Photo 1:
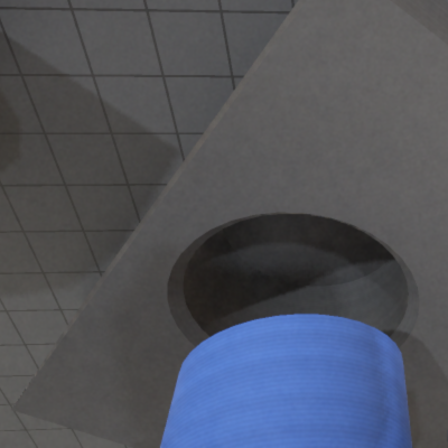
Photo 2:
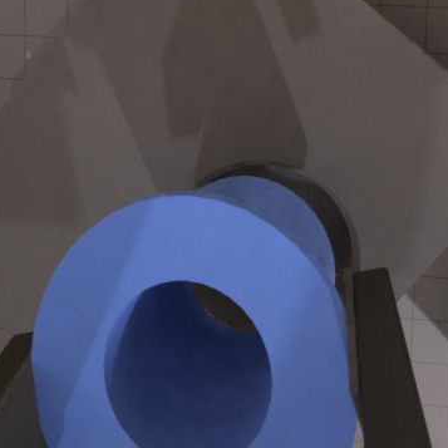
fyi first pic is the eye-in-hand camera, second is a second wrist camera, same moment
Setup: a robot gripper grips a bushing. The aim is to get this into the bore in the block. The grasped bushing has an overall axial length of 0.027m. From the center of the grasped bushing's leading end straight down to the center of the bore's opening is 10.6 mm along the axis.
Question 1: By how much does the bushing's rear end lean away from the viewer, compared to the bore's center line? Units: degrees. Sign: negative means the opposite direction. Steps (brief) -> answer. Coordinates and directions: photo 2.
Leading end at (246, 267)
20 mm back along its center line: (206, 336)
If it were straight, that would be at (217, 352)
The difference has a component of 9.4 px toward the viewer
At about 5.82 px/mm, that's 9.4 / 5.82 = 1.6 mm
Its rear end leans asin(1.6 / 20) = 5° that way, so its leading end points away from the viewer
Answer: -5
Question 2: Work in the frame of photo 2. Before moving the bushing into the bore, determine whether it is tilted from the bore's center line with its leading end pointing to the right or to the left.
right
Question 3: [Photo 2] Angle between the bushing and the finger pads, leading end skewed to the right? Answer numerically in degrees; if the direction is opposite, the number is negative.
+4
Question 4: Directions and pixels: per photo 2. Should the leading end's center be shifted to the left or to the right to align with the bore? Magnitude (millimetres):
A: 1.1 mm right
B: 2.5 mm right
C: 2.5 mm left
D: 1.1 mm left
B
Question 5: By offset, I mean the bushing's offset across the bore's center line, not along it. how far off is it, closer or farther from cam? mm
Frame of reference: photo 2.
closer, 4.2 mm
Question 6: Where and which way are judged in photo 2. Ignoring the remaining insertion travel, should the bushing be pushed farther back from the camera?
Yes.
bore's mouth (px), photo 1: (296, 307)
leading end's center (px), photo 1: (295, 377)
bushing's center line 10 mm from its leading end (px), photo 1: (291, 441)
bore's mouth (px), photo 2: (262, 256)
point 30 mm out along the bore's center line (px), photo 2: (225, 376)
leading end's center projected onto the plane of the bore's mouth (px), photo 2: (257, 236)
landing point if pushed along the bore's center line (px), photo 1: (305, 324)
